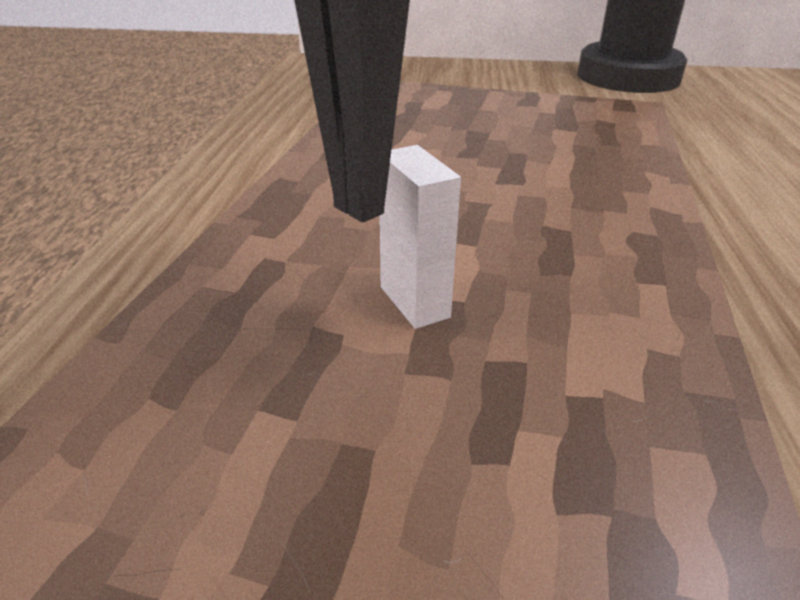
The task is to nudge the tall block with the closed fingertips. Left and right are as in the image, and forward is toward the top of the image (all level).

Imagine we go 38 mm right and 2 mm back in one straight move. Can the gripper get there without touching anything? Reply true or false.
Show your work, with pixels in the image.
Path of the gripper's tip: (358, 210) to (469, 214)
Height above the table: 55 mm to 55 mm
After 16 mm, a finger hits the tall block at (418, 185).
Answer: false
